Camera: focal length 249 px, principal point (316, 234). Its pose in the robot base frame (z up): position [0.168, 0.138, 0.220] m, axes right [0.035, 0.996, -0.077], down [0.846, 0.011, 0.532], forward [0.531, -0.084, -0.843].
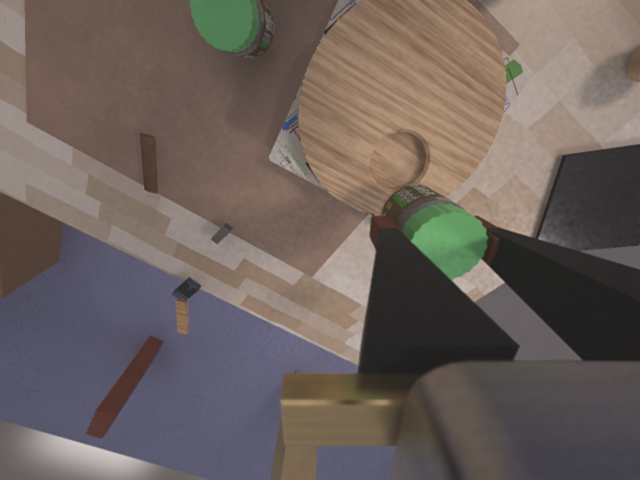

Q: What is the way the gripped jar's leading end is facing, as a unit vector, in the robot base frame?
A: [0.14, -0.08, -0.99]
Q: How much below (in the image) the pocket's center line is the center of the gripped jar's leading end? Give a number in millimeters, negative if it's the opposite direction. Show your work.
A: Leading end at (407, 211), pocket at (398, 162)
Gap along the axis ≈ 36.0 mm
Pushed straight in, it lands at (391, 196)
Its miss has a component of 33.9 px toward the bottom of the picture
Scale that way ≈ 1.39 px/mm
Offset = 33.9 / 1.39 = 24.4 mm
Answer: 24.4
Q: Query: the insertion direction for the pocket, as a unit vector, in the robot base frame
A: [0.14, -0.08, -0.99]
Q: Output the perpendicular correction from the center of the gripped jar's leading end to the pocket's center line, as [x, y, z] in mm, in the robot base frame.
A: [-24.1, 2.5, -3.6]
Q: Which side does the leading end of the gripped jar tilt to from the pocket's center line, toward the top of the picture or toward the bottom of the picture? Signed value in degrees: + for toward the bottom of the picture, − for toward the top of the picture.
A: 0
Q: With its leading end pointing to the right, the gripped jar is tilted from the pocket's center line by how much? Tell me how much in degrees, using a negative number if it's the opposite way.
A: 0
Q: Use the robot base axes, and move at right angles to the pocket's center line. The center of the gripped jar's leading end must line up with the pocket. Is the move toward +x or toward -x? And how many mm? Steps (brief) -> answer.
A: Move to the right ≈ 1.9 mm, along [0.04, 1.00, -0.08]
Move toward the bottom of the picture ≈ -24.4 mm, along [0.99, -0.02, 0.14]
x: 1.9 × 0.04 + -24.4 × 0.99 = -24.1 mm
Answer: -x, 24.1 mm
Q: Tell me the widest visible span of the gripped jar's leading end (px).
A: 54 px
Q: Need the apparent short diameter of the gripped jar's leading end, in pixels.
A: 46 px
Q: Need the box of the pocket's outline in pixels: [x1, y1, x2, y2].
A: [370, 132, 427, 190]
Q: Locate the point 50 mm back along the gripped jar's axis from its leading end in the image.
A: (447, 248)
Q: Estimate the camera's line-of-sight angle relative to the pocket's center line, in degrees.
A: 19°
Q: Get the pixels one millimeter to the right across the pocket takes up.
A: 1.4
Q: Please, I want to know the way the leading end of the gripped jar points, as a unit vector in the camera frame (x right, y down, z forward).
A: [0.00, -0.41, 0.91]
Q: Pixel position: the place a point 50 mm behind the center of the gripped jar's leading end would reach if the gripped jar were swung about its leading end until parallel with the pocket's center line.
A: (447, 248)
